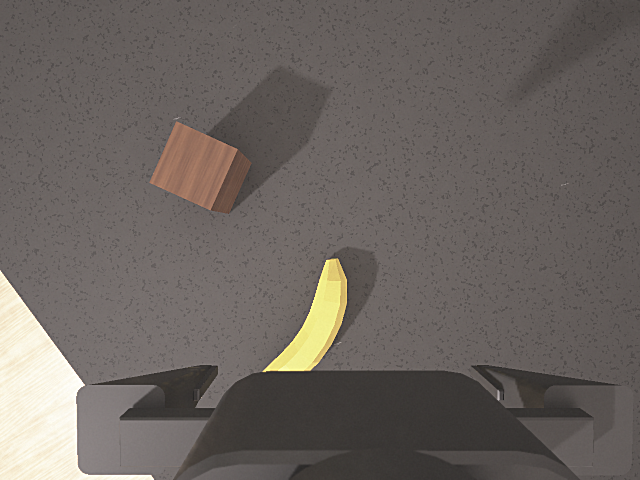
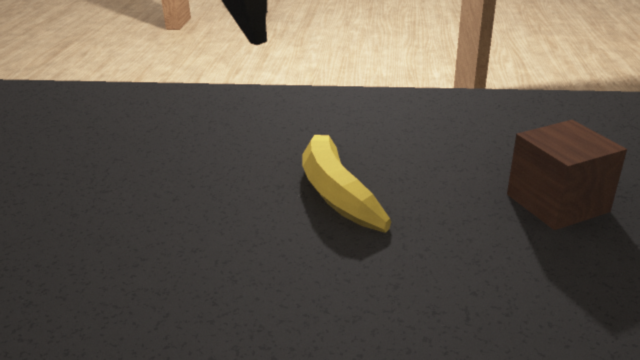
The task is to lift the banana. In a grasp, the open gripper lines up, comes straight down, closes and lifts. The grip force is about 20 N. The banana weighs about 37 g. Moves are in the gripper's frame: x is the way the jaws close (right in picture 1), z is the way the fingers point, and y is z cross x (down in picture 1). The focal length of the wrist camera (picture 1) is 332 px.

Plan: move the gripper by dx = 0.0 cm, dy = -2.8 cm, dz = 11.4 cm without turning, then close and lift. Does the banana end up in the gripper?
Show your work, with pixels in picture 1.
Open fingertips: (263, 271) and (403, 271)
Their height above the table: 1.0 cm
Way in: clear.
The fingers overlap it by 0.5 cm from their tips.
They meet a corner or a slope.
That's too steep for friction to hold.
Answer: No

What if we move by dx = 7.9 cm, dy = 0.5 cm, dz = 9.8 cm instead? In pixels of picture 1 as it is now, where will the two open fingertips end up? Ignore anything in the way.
(369, 319) and (518, 319)

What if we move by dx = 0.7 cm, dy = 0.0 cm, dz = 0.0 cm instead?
(234, 369) and (486, 369)

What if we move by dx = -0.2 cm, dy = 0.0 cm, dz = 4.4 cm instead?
(239, 336) and (431, 336)

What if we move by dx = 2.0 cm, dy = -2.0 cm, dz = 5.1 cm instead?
(280, 299) and (466, 299)
